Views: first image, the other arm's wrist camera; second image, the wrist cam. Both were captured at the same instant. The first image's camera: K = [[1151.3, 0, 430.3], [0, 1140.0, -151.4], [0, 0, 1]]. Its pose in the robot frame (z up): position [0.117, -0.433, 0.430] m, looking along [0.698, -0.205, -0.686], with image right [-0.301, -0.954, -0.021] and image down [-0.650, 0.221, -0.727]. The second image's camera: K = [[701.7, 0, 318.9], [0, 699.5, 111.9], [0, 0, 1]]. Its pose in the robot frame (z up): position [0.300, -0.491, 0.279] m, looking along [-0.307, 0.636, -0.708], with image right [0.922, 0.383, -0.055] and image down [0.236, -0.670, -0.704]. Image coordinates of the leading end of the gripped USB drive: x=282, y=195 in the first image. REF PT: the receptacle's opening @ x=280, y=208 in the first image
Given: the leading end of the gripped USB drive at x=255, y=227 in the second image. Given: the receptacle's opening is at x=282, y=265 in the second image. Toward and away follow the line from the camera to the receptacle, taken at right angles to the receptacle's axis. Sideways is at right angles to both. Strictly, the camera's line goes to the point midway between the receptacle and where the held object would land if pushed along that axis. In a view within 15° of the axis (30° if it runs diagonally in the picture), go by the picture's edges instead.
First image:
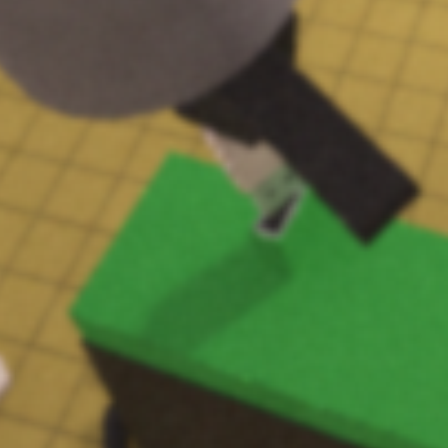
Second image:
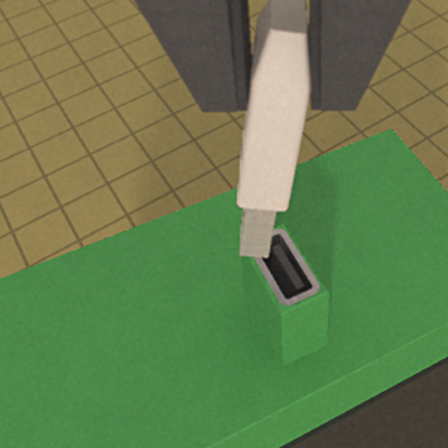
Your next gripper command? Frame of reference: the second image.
Tilt the gripped USB drive's tail end 9° left and 4° towards the camera, pivoting on its leading end. Roll it 27° counterclockwise, as seen from its tail end. Move the gripped USB drive 4.2 mm right. Then slide it straight in.
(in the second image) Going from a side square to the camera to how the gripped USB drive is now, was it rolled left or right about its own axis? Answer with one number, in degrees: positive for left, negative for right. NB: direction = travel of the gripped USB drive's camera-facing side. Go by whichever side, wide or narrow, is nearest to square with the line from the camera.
-4
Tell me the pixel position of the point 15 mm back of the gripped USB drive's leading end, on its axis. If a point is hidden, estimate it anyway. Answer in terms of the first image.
x=261, y=156
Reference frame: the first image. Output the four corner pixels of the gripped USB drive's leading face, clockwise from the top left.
x=257, y=206, x=297, y=172, x=308, y=183, x=267, y=217
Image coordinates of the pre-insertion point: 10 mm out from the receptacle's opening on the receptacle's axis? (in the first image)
x=272, y=185
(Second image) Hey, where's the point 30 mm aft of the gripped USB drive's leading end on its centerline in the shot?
x=278, y=74
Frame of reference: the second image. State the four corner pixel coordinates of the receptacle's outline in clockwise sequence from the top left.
x=253, y=244, x=279, y=233, x=314, y=287, x=286, y=300
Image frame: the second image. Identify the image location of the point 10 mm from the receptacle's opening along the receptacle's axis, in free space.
x=281, y=228
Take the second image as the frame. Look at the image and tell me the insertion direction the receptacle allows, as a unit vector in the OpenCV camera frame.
[-0.02, 0.73, 0.68]
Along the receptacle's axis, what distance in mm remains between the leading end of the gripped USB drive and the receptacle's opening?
10.6 mm
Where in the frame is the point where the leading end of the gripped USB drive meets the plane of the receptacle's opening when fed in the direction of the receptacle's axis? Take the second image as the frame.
x=258, y=266
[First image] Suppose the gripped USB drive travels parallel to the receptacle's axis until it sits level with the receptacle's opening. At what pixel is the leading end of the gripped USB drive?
x=290, y=219
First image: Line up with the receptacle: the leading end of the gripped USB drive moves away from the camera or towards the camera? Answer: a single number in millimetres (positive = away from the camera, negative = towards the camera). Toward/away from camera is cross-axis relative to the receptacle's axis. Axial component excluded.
3.8
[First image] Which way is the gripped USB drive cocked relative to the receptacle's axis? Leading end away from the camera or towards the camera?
towards
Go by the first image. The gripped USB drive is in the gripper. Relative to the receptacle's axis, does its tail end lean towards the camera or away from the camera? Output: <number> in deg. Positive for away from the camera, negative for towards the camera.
7
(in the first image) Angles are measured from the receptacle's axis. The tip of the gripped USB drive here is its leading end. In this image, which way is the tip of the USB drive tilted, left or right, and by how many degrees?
Right, 7 degrees
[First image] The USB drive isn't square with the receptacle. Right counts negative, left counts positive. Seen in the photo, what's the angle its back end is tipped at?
7°
